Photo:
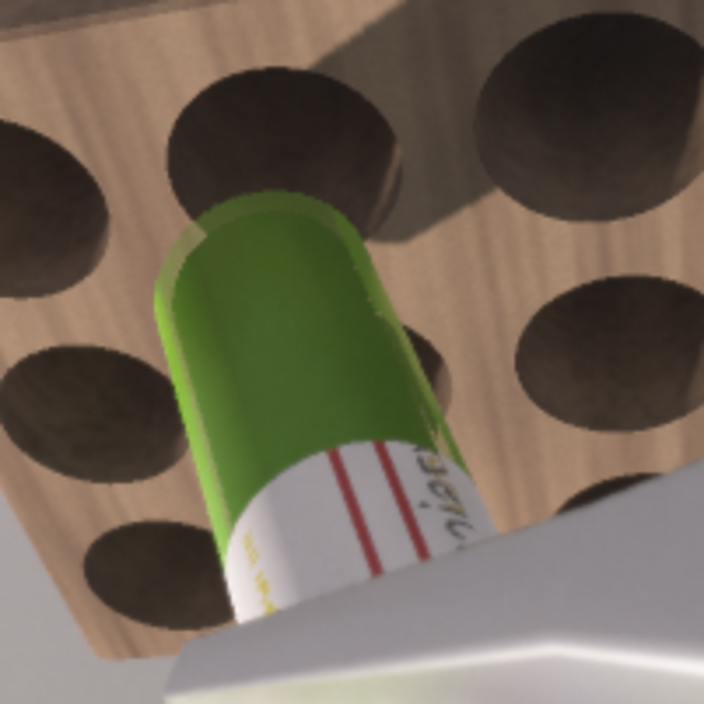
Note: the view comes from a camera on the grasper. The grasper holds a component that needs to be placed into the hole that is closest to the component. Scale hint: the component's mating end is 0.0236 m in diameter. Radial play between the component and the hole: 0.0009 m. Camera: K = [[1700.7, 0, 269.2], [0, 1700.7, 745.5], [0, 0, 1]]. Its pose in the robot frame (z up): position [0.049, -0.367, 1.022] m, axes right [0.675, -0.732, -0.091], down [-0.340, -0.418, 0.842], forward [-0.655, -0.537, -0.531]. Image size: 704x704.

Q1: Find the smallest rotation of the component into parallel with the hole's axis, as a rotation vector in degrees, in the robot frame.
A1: [-3, -20, 0]
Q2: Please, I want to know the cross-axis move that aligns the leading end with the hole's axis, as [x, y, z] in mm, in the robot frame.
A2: [5.8, 3.6, 0.0]
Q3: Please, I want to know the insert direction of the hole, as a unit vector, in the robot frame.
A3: [0.00, 0.00, -1.00]
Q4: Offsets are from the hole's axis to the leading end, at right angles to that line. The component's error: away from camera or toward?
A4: Away from the camera.
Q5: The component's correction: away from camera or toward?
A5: Toward the camera.
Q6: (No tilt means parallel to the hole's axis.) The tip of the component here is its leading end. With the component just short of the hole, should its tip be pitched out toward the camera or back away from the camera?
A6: Out toward the camera
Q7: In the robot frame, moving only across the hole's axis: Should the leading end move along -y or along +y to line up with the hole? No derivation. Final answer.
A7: +y
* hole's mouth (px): (284, 170)
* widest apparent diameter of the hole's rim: 237 px
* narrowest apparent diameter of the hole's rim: 194 px
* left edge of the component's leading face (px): (164, 288)
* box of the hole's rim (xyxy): [166, 66, 402, 262]
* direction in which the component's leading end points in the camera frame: [-0.19, -0.70, 0.69]
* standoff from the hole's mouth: 11.2 mm
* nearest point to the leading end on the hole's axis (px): (274, 241)
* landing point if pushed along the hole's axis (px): (271, 219)
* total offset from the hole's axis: 6.8 mm
